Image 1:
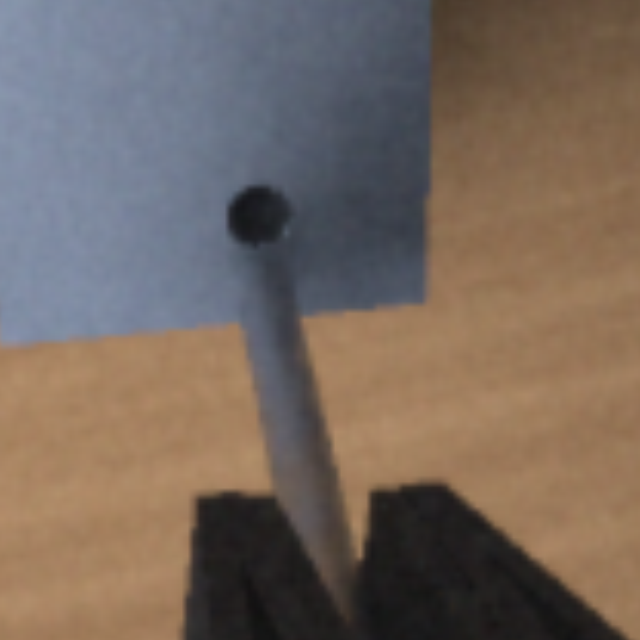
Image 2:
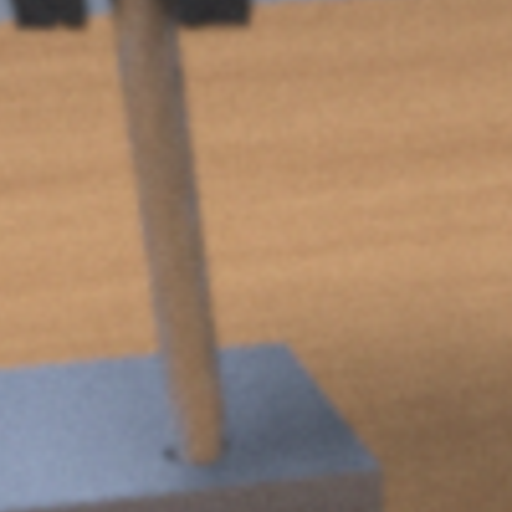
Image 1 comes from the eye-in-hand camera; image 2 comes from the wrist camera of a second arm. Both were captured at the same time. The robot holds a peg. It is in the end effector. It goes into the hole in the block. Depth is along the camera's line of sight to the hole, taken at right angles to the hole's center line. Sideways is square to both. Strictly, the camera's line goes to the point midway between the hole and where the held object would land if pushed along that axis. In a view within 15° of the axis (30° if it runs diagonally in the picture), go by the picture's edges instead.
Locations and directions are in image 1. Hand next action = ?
Tilt the peg's rear end 7 deg to the right and 6 deg toward the viewer, pivoting on its tip. Shift the peg 2 mm to the right and 5 mm toward the viewer. Then slide it straight in.
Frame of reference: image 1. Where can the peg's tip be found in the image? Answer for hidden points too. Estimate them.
(261, 280)
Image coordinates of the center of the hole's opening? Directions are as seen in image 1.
(259, 216)
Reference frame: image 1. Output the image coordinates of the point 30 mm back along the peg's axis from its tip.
(308, 498)
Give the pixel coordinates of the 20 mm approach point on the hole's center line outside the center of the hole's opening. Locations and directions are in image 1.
(309, 314)
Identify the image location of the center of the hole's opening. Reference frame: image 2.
(194, 451)
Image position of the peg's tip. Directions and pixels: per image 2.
(202, 456)
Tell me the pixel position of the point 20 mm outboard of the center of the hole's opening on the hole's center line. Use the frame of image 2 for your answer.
(178, 240)
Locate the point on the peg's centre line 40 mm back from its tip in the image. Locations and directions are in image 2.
(143, 18)
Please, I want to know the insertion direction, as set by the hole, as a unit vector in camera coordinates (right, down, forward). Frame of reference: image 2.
[0.01, 0.89, 0.46]
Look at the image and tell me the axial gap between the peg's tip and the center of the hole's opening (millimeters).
1 mm
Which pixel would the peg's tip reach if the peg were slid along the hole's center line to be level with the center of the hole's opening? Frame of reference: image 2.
(203, 470)
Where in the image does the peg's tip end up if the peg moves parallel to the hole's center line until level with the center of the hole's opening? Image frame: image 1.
(258, 274)
